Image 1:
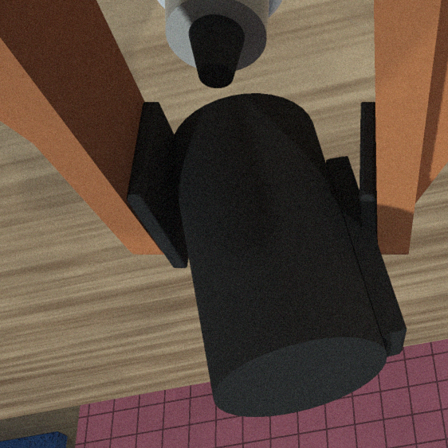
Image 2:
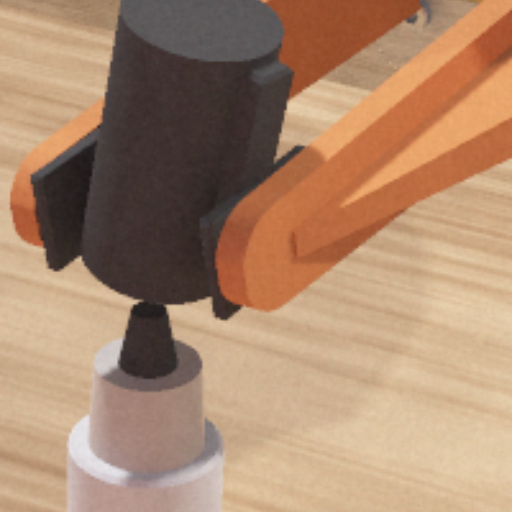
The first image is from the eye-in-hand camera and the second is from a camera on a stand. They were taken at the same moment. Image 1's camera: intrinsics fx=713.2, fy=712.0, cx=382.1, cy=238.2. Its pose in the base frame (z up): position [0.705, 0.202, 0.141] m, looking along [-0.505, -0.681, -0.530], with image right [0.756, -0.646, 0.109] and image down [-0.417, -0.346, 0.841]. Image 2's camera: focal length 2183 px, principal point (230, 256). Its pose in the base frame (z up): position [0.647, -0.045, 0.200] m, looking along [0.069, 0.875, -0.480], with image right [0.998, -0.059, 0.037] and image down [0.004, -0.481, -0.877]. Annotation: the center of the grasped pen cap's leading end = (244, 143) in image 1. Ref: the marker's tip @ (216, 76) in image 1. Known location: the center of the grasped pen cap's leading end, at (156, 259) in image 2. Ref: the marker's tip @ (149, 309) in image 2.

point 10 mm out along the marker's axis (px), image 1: (214, 141)
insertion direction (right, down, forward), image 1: [-0.11, -0.84, 0.53]
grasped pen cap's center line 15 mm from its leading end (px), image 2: (178, 142)
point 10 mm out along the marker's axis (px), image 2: (151, 230)
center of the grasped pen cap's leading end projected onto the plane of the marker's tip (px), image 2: (154, 327)
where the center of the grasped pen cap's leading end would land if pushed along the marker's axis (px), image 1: (243, 90)
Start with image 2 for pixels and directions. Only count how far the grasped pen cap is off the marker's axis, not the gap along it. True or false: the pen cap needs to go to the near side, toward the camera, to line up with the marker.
False
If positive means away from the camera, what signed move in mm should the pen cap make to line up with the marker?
+3.8 mm
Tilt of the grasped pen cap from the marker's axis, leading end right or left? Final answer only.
left
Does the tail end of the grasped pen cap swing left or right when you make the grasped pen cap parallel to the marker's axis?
left
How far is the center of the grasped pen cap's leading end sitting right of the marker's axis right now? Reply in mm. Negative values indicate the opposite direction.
0.6
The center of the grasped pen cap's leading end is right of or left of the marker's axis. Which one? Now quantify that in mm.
0.6 mm right
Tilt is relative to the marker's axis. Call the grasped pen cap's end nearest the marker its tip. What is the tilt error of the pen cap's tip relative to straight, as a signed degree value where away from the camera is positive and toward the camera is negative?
+7°
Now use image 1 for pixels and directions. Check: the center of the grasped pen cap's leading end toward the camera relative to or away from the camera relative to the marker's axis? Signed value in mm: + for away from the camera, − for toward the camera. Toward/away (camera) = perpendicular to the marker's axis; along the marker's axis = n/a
2.1
